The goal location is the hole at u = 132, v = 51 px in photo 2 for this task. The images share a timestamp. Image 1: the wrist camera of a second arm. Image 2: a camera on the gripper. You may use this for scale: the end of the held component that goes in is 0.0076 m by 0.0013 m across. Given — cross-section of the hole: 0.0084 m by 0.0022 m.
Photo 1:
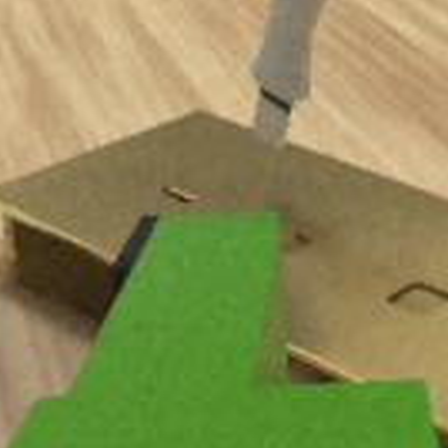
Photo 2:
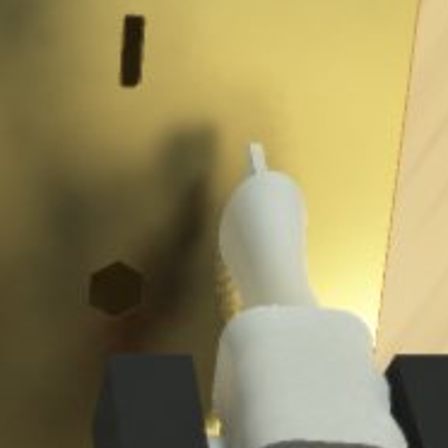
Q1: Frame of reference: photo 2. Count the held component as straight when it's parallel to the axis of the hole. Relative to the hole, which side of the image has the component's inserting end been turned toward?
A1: Right
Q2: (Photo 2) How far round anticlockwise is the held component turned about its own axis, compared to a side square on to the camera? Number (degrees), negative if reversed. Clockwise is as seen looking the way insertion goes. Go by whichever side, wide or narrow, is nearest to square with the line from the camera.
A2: -16.1
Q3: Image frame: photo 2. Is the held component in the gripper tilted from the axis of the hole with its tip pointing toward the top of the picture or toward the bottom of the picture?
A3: up
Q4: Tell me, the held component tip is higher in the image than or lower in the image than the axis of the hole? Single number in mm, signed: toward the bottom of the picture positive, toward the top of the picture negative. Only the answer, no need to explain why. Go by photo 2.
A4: 12.2
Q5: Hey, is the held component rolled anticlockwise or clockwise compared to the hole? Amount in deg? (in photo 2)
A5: anticlockwise, 1.5°
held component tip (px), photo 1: (267, 141)
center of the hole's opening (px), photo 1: (177, 194)
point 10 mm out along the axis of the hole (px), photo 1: (174, 147)
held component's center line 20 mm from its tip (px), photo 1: (284, 58)
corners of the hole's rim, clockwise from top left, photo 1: (158, 190), (167, 187), (195, 199), (187, 202)
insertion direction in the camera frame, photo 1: [-0.01, 0.92, 0.39]
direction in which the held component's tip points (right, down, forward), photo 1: [-0.22, 0.76, 0.62]
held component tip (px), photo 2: (249, 164)
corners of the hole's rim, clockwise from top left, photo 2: (125, 16), (143, 16), (138, 86), (121, 86)
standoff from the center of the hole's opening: 10.3 mm
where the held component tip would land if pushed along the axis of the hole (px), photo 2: (231, 152)
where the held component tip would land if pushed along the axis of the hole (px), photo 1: (268, 190)
